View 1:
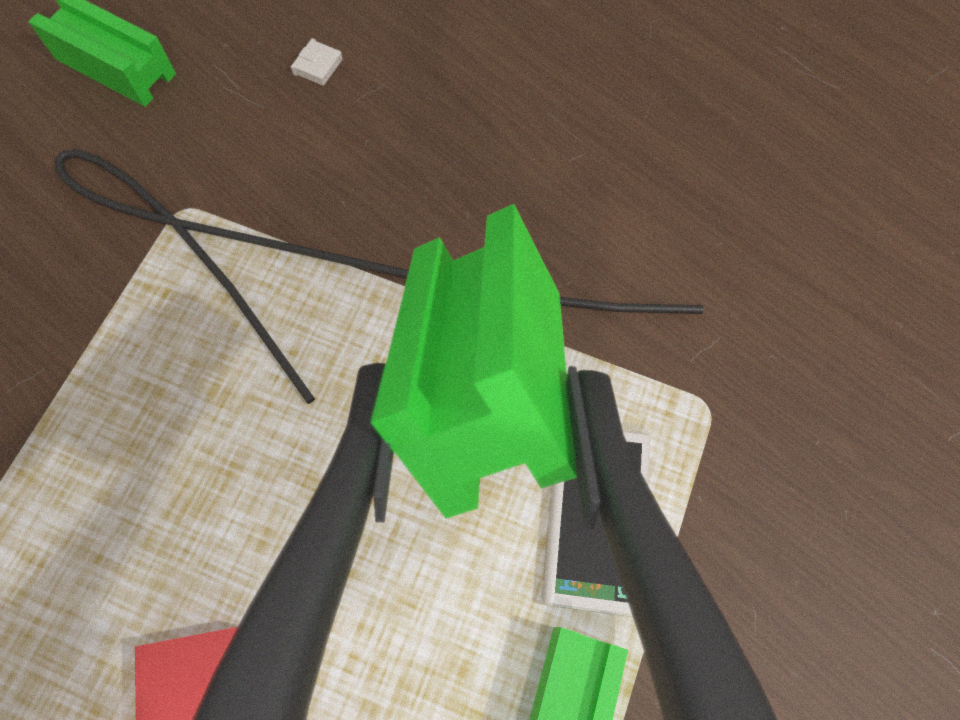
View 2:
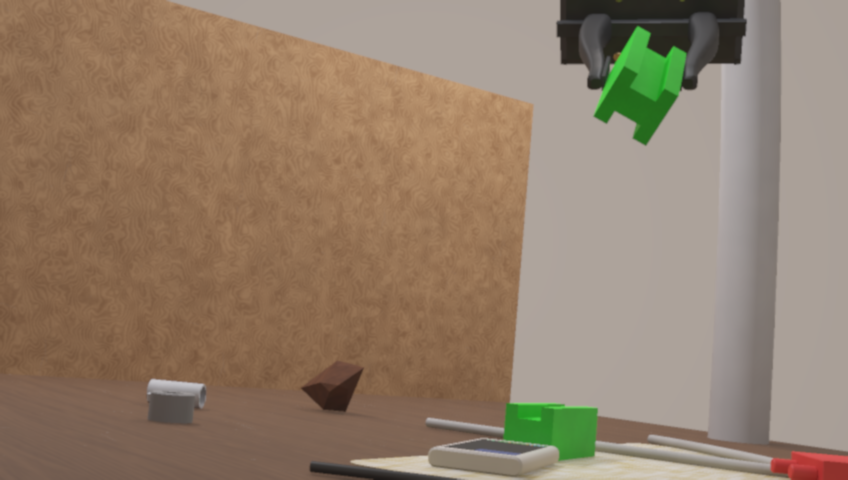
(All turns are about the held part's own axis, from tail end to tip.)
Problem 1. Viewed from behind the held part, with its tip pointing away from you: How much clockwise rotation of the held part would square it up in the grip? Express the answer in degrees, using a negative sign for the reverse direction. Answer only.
+29

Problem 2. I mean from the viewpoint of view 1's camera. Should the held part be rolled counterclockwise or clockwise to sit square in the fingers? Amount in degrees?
29 degrees clockwise

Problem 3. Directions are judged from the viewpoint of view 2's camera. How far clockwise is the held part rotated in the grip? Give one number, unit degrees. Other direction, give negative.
+29

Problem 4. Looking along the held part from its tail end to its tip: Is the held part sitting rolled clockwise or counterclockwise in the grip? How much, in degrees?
29 degrees counterclockwise
